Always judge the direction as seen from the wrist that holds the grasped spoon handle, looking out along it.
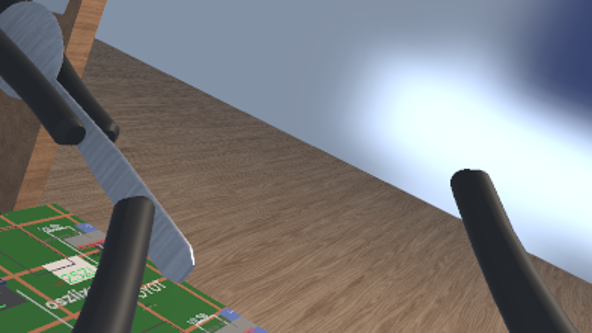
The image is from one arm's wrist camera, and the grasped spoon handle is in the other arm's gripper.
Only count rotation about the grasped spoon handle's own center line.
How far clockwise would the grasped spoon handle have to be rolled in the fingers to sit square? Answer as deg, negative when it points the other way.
15

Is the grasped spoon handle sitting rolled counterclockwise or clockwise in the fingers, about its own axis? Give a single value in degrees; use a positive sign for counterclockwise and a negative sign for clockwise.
15
